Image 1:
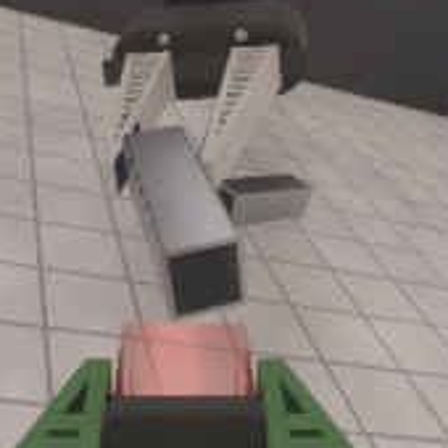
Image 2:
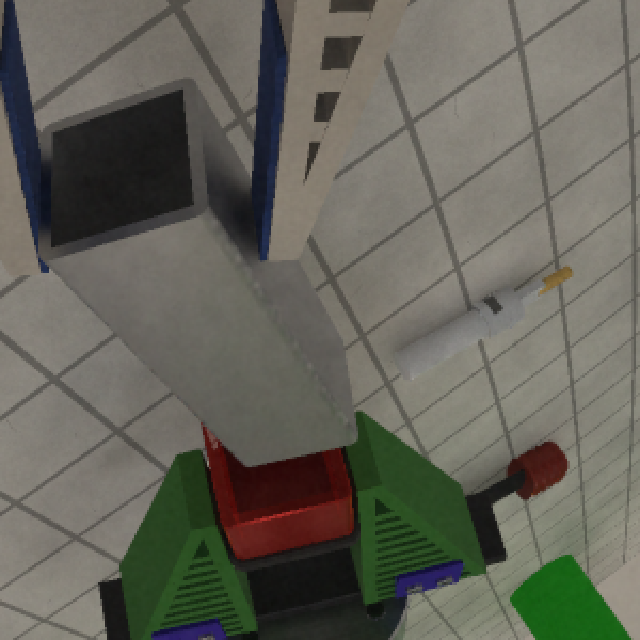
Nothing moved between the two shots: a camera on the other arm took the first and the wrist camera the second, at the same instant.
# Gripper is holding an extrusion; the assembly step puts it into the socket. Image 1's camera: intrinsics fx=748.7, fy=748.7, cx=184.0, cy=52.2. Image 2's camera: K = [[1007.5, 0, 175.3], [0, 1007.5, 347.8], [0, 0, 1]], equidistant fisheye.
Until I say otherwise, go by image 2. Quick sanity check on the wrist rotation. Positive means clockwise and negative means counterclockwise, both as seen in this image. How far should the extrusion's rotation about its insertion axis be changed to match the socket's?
-6°

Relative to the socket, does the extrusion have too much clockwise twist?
Yes.

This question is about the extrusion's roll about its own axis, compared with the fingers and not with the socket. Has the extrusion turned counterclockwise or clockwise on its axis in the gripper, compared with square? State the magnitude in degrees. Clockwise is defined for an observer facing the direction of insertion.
0°

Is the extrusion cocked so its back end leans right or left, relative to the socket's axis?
Left

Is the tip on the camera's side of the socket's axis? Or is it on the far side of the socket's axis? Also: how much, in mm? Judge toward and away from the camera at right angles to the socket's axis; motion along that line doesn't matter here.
Camera's side, 3.0 mm

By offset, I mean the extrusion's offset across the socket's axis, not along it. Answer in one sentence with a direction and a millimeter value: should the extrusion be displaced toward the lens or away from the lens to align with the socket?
It should be displaced 3.0 mm away from the lens.
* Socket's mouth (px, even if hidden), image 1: (184, 372)
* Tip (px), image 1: (205, 279)
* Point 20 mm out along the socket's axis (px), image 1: (184, 310)
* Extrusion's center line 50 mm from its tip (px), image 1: (166, 183)
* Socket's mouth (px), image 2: (274, 453)
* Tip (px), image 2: (293, 400)
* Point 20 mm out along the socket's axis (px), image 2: (263, 409)
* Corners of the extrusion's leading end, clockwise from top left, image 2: (231, 362), (342, 334), (359, 442), (242, 468)
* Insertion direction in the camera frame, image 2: [0.18, 0.48, 0.86]
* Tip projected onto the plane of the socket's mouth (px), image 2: (303, 462)
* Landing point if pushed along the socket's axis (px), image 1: (209, 359)

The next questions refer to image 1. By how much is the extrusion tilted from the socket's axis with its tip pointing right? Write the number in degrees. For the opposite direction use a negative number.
12

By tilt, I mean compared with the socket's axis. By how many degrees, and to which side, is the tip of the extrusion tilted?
12° to the right

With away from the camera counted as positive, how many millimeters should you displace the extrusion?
3.1 mm
